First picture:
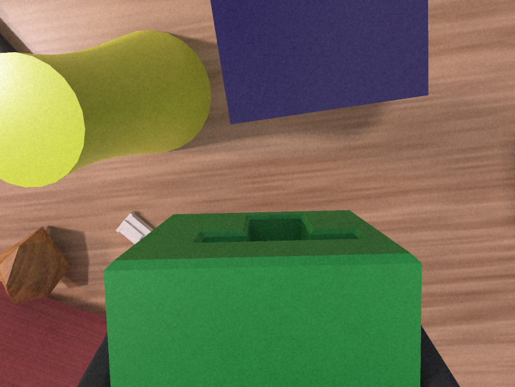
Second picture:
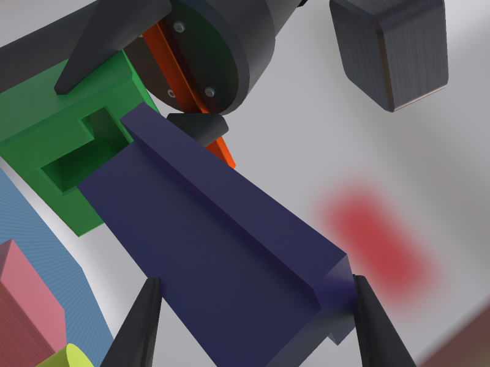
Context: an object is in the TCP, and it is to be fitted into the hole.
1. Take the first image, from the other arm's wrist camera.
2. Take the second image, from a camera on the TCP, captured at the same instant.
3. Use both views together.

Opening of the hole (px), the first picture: (277, 225)
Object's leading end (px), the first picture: (313, 94)
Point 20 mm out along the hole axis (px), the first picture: (275, 134)
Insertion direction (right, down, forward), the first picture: [0.02, 0.99, 0.10]
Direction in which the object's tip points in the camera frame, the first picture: [0.14, 0.92, 0.36]
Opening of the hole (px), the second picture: (89, 161)
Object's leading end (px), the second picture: (127, 166)
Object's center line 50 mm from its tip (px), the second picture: (220, 259)
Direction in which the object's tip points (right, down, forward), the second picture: [-0.62, -0.47, 0.63]
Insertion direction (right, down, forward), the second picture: [-0.37, -0.54, 0.76]
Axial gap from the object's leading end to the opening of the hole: 26.6 mm
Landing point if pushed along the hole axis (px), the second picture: (116, 128)
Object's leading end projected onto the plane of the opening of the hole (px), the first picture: (314, 237)
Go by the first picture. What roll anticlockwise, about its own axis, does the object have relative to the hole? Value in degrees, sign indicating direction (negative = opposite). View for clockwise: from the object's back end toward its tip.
1.9
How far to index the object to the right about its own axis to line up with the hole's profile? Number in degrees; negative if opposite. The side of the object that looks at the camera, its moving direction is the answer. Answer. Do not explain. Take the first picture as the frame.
-1.9
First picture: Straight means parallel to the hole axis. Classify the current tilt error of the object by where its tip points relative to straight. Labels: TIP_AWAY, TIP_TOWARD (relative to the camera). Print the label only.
TIP_AWAY
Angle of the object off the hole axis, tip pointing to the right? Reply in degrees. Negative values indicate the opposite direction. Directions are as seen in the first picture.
5.4
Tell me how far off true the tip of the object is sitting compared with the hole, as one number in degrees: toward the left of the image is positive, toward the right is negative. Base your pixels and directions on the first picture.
-5.4°
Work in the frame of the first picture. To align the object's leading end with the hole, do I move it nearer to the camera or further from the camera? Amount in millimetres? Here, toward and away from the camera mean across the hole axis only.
Further, 14.0 mm
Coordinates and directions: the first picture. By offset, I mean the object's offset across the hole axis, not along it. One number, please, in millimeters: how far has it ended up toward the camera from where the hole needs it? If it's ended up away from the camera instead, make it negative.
+14.0 mm
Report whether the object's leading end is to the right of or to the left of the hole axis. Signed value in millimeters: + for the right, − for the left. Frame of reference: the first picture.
7.5
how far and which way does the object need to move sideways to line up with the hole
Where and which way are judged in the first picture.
7.5 mm left
